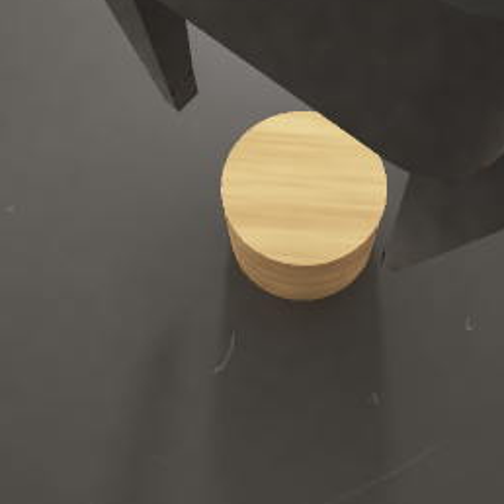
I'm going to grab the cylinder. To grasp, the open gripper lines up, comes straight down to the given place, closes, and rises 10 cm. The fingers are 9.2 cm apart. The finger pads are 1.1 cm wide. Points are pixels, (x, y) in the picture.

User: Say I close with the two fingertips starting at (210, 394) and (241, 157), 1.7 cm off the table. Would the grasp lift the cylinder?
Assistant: No.
